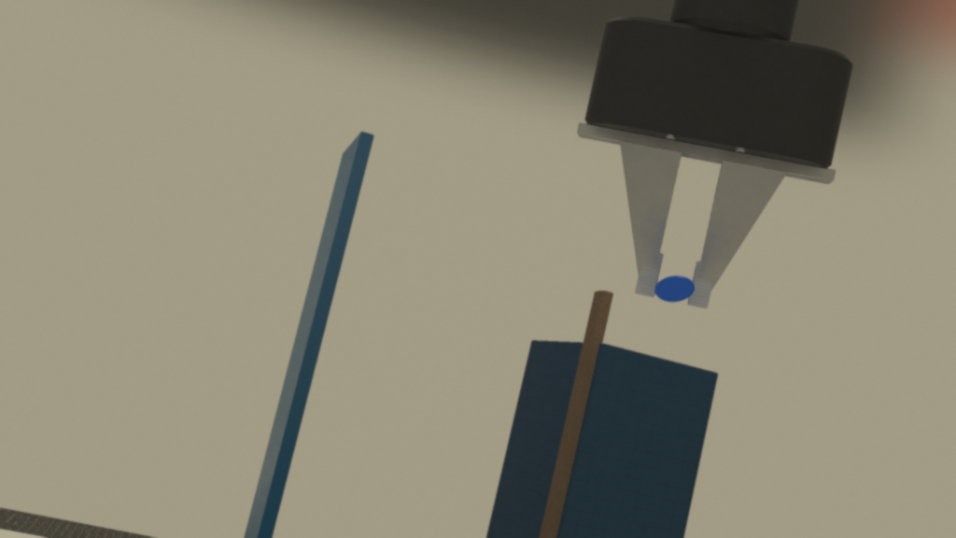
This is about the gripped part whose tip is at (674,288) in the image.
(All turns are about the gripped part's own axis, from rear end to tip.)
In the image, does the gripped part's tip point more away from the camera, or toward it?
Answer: Toward
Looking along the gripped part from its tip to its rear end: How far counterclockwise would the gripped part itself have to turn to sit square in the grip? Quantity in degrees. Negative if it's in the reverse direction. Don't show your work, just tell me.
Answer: -19
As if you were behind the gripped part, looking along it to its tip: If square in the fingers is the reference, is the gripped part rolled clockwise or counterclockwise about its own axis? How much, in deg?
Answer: Clockwise, 19°
